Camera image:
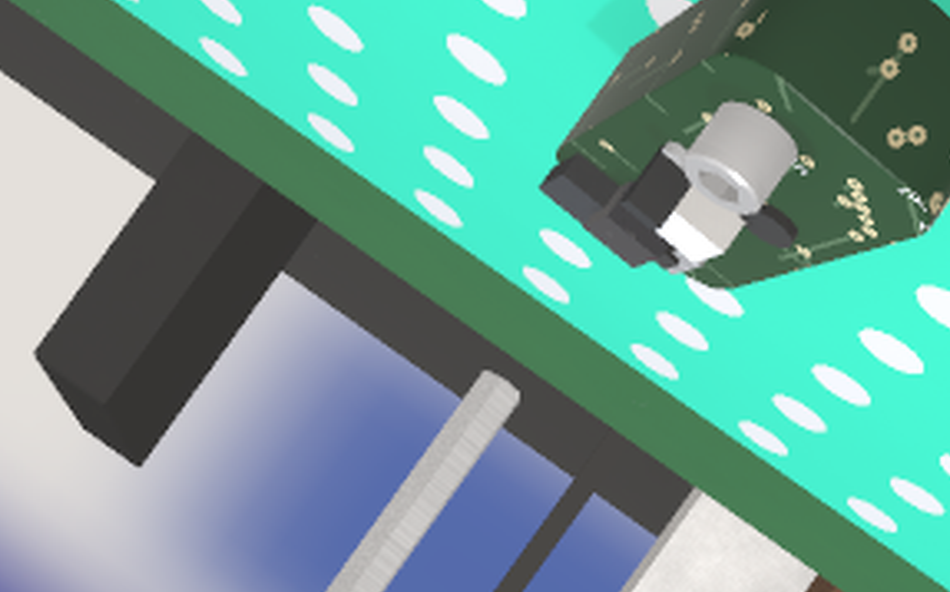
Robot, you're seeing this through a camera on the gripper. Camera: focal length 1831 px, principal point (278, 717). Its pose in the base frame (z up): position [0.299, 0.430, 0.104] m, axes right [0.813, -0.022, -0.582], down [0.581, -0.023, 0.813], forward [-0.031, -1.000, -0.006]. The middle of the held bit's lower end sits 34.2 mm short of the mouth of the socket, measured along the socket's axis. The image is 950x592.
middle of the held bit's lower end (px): (503, 383)
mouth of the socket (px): (718, 186)
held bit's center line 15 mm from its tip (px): (423, 496)
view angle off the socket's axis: 69.1 deg
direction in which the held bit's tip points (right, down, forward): [0.58, -0.81, 0.01]
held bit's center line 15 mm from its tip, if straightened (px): (423, 496)
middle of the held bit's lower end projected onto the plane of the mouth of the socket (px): (686, 128)
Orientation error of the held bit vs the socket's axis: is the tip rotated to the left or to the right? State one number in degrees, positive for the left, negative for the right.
0.0
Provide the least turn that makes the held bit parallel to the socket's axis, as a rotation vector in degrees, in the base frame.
[0, 0, 0]
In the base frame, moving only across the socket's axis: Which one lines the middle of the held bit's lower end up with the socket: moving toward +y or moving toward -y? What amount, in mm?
-y, 8.3 mm
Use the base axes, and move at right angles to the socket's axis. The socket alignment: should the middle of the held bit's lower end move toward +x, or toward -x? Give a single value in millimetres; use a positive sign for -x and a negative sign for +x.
-6.6
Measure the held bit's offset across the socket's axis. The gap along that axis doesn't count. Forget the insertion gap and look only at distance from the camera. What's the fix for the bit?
Move it away from the camera.
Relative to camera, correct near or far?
Far
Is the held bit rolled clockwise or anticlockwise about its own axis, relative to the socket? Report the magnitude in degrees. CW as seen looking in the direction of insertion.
Unclear from this view: somewhere between 26.0 deg clockwise and 5.0 deg anticlockwise. A closer look or another angle would help.
